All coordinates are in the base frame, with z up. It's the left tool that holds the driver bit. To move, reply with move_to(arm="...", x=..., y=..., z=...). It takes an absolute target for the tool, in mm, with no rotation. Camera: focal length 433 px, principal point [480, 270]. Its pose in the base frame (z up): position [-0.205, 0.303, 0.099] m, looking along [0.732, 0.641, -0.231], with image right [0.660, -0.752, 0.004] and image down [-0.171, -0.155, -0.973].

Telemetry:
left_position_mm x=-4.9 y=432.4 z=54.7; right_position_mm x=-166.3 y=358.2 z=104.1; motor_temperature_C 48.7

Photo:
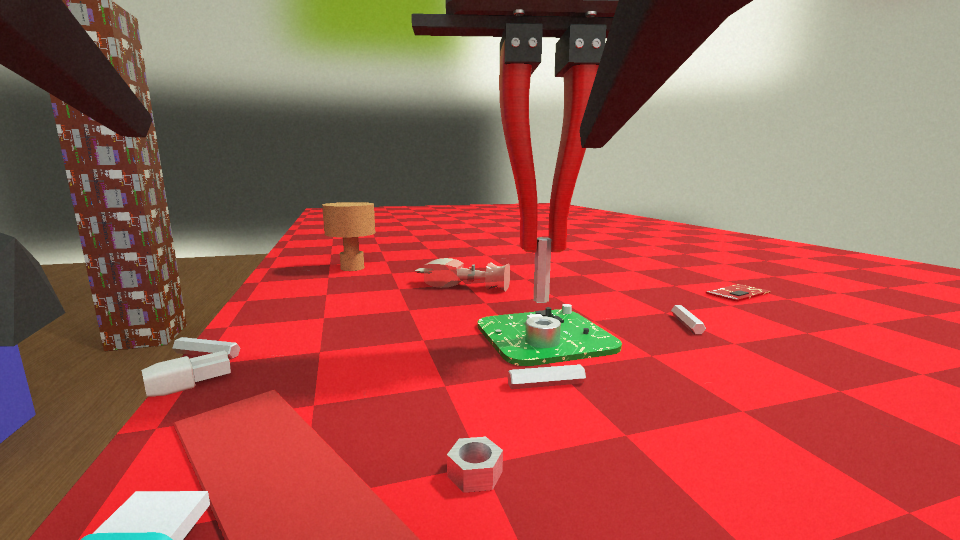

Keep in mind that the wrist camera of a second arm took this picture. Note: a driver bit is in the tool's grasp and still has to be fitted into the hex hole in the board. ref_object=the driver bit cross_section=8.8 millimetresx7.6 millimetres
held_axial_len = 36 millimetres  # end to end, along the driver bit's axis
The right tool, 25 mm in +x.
move_to(arm="right", x=-141.3, y=358.2, z=104.1)
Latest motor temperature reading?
48.7 C
